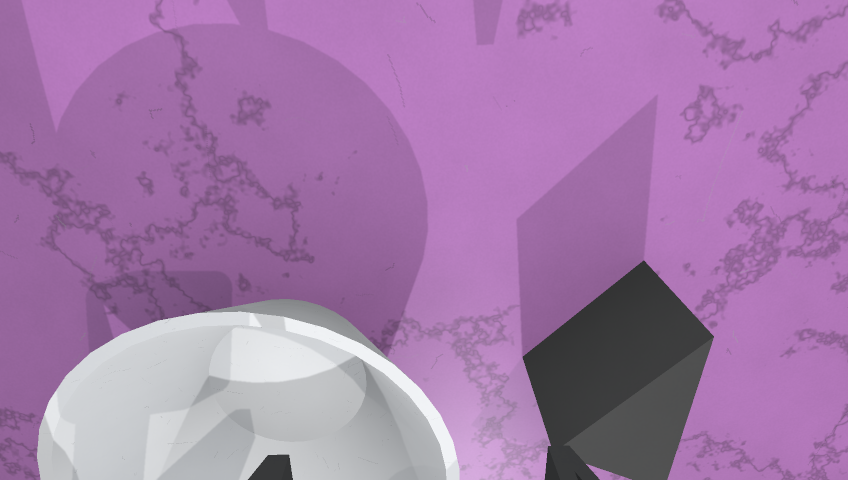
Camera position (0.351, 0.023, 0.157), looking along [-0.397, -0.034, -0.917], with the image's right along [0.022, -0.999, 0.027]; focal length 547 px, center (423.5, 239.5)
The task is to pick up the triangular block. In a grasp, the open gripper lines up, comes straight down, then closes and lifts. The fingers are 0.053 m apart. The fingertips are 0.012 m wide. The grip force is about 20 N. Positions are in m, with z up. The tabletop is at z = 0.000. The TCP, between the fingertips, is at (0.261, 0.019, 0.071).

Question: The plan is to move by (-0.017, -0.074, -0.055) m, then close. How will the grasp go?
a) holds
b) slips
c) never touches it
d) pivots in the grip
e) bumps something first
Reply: e

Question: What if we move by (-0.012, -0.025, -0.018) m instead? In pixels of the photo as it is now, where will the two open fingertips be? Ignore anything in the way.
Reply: (410, 452) and (621, 445)

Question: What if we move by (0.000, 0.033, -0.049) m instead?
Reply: (211, 341) and (394, 336)
